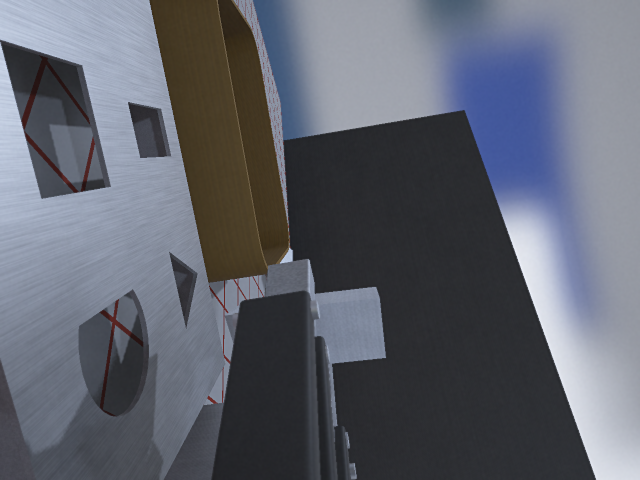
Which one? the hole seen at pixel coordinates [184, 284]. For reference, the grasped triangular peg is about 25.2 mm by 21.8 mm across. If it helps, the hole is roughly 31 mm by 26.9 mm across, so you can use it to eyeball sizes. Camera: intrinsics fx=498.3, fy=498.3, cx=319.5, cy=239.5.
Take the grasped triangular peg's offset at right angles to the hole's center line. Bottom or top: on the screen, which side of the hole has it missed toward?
bottom

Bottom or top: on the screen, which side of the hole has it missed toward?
bottom

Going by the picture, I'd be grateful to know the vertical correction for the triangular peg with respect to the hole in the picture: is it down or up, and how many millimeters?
Up, 18.9 mm

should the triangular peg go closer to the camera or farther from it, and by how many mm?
farther from the camera, 28.3 mm

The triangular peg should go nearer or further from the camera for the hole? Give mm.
Further, 28.3 mm.

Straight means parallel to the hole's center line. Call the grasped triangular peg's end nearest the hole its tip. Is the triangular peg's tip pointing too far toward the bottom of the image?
No
